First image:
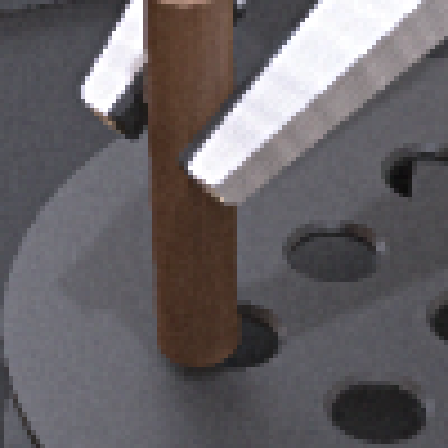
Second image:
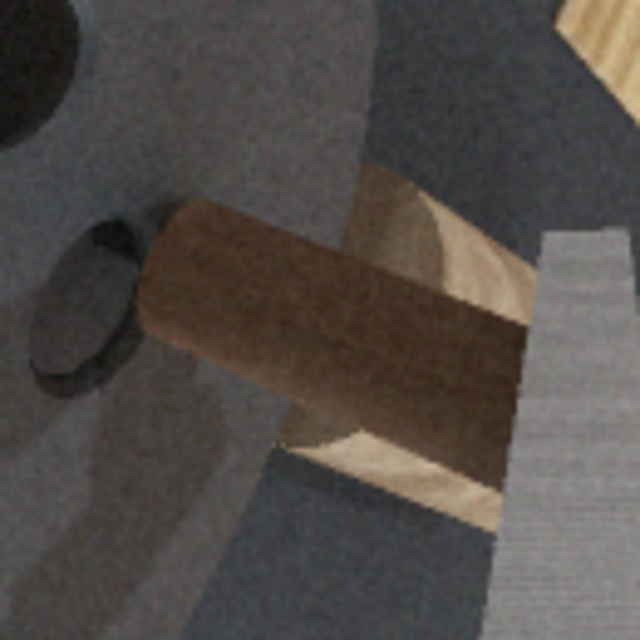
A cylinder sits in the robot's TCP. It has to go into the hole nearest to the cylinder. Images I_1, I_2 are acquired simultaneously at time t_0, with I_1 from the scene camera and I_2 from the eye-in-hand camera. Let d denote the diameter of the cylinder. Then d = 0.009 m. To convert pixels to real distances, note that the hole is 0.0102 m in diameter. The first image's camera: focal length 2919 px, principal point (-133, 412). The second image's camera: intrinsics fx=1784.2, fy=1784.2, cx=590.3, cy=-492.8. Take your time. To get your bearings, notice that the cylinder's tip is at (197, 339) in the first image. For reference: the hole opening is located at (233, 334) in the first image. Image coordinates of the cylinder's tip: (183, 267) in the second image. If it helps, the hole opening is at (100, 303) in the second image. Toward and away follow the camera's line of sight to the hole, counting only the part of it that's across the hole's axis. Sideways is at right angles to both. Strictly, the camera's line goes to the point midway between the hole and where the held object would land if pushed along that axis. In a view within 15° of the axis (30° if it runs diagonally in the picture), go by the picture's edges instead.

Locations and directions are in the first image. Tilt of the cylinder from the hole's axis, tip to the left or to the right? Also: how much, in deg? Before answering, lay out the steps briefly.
Tip at (197, 339)
30 mm back along its center line: (191, 119)
If it were straight, that would be at (206, 116)
The difference has a component of 15.2 px to the left
At about 9.74 px/mm, that's 15.2 / 9.74 = 1.6 mm
Its back end leans asin(1.6 / 30) = 3° that way, so its tip points to the right
Answer: right, 3°

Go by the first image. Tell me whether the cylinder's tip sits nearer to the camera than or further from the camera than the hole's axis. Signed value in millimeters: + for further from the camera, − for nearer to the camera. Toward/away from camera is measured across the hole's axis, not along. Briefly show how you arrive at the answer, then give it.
The first image: tip at (197, 339), hole at (233, 334)
The second image: tip at (183, 267), hole at (100, 303)
Let g be the gap along the axis, d the offset away from the first image's camera, and s the offset to the right in the first image
s ≈ -3.9 mm
In the first image it looks -0.7 mm out along the axis: 0.77 g + 0.64 d = -0.7
In the second image it looks -4.1 mm across the axis (down is positive): 0.99 d + 0.11 s = -4.1
Solving: g = 2.2 mm, d = -3.7 mm
Answer: -3.7

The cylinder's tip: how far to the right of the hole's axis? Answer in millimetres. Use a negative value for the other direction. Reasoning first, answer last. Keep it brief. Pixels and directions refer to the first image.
Tip at (197, 339), hole at (233, 334)
Gap along the axis ≈ 2.2 mm
Pushed straight in, it lands at (197, 354)
Its miss has a component of 35.4 px to the left
Scale that way ≈ 9.08 px/mm
Offset = 35.4 / 9.08 = 3.9 mm
Answer: -3.9
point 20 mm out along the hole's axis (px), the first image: (240, 190)
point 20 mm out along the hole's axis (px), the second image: (336, 419)
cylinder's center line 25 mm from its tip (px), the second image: (499, 401)
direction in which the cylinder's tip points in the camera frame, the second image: [-0.87, -0.12, 0.47]
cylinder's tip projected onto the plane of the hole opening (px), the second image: (160, 256)
